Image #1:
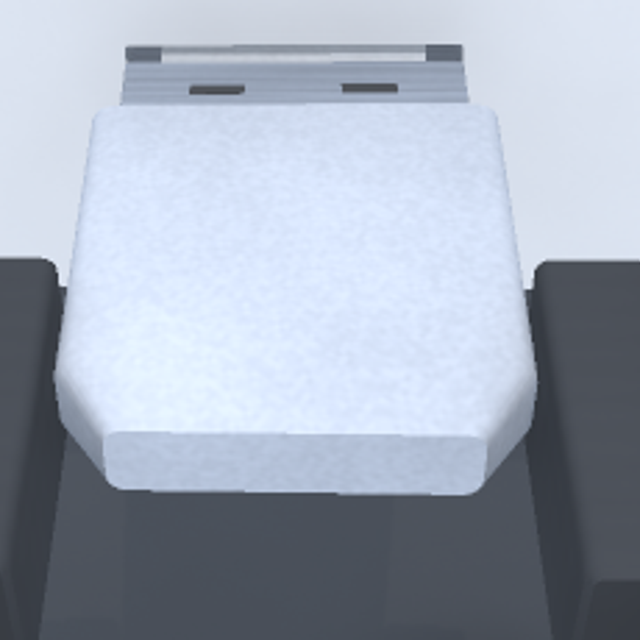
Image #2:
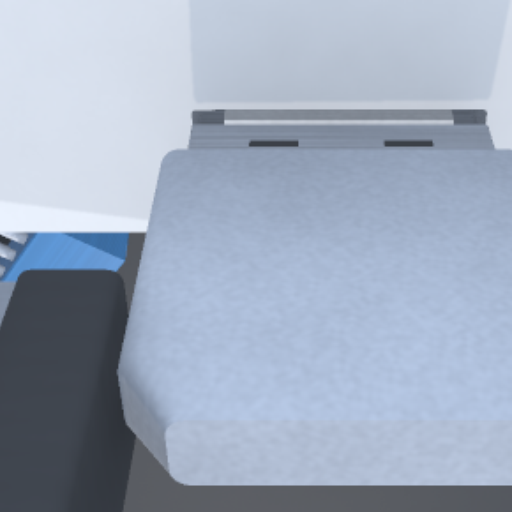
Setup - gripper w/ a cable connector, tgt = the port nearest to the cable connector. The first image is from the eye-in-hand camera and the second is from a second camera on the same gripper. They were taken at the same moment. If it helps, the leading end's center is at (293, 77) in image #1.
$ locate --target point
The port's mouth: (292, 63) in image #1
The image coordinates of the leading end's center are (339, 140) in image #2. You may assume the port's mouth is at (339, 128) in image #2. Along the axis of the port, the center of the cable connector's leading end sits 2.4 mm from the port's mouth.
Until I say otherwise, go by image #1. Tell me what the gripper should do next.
It's lined up and straight, so push it straight in.
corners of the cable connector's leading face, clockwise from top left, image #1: (125, 61), (463, 59), (460, 93), (128, 95)
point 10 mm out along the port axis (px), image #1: (292, 130)
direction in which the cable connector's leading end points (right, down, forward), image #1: [0.06, -0.66, 0.74]
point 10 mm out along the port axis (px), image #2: (342, 175)
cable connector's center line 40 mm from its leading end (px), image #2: (355, 396)
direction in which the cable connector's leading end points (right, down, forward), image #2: [0.00, -0.63, 0.78]
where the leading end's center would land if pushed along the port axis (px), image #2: (338, 129)
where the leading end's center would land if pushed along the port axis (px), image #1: (293, 62)
